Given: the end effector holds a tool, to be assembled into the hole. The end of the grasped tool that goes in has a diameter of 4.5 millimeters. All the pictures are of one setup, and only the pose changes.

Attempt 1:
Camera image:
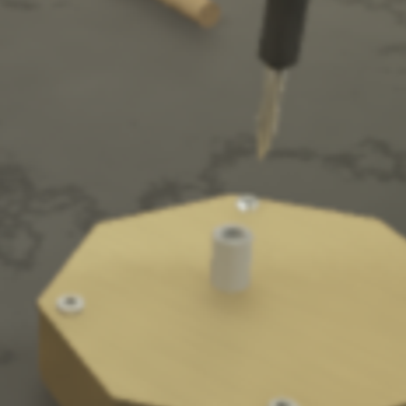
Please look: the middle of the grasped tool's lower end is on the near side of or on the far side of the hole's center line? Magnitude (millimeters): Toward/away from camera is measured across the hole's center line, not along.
9.8 mm to the near side
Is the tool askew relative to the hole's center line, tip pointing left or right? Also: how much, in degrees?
4.5° left
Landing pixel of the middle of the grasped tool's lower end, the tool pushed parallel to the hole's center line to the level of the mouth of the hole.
[253, 254]
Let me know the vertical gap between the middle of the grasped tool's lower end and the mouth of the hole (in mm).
25.3

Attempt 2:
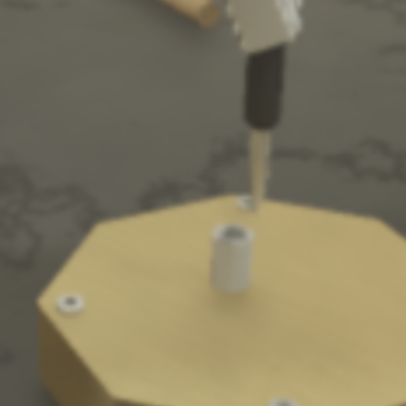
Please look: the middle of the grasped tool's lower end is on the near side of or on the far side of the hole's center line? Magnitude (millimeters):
5.2 mm to the far side
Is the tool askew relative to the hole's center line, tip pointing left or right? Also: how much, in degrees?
0.5° right
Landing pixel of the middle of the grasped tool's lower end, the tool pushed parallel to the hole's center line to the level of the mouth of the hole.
[254, 224]
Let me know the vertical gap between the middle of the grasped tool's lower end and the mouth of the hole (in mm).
2.9

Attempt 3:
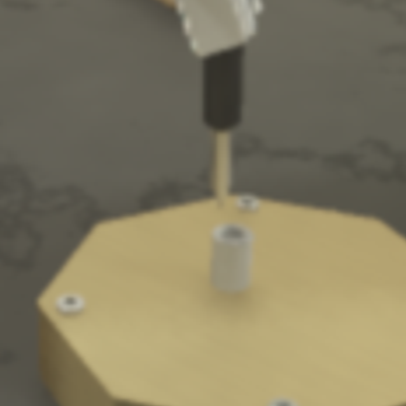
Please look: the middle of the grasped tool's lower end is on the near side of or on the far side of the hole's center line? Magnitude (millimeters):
0.4 mm to the far side
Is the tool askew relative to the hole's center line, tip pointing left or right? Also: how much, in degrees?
1.6° right
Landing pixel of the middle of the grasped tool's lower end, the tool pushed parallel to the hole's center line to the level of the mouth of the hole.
[218, 231]
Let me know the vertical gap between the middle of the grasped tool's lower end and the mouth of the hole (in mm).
6.4
